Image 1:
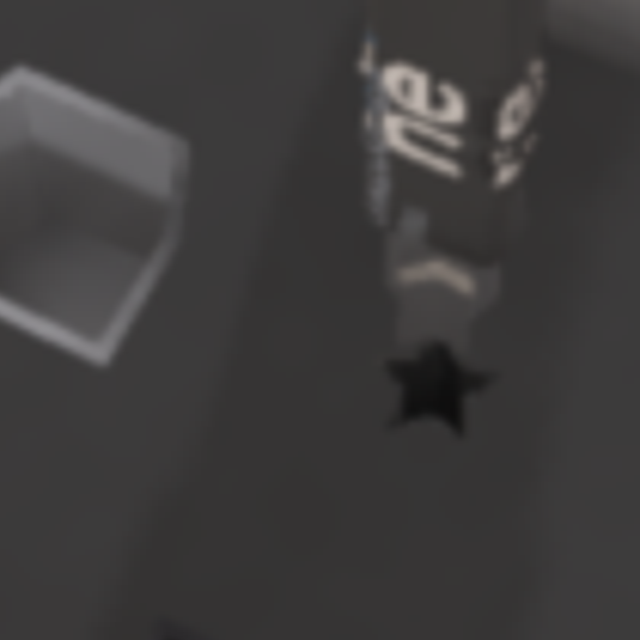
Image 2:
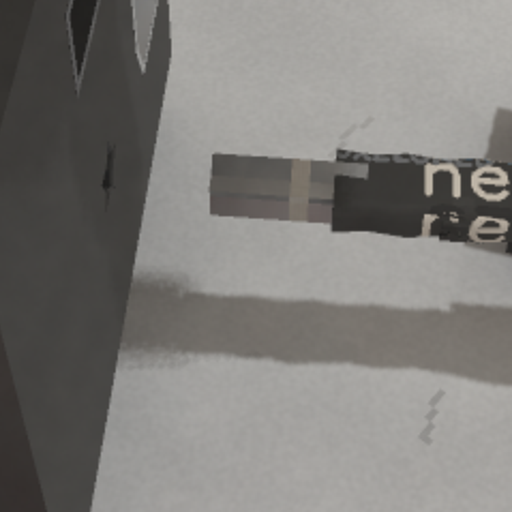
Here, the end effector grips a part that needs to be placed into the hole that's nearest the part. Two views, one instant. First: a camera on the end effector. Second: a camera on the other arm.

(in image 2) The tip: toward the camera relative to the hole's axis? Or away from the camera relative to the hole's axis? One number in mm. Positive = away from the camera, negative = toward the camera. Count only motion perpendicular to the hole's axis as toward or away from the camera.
0
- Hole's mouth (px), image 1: [434, 384]
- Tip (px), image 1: [438, 309]
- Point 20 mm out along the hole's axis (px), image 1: [444, 217]
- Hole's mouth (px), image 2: [109, 174]
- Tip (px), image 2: [212, 181]
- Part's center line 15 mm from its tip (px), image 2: [372, 192]
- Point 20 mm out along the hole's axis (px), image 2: [322, 189]
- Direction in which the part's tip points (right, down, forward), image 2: [-1.00, -0.07, 0.03]
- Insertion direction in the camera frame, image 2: [-1.00, -0.07, 0.03]
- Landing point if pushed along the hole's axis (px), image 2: [109, 174]
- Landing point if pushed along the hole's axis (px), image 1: [434, 384]
